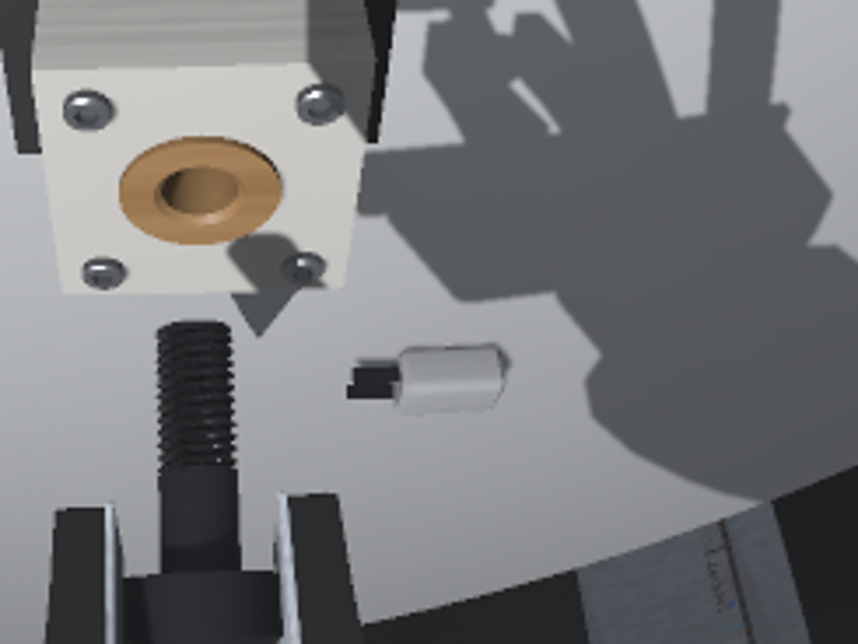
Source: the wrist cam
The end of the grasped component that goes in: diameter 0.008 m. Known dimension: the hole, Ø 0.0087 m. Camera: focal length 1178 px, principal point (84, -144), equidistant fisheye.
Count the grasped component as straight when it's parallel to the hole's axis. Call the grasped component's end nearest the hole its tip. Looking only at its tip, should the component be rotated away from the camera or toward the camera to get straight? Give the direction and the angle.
Away from the camera, 17°
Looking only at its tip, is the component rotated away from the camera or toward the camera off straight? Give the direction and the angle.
Toward the camera, 17°
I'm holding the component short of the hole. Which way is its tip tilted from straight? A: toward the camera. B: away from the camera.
A
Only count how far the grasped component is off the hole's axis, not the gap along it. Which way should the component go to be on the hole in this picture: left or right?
right
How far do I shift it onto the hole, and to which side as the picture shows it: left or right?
1.0 mm to the right
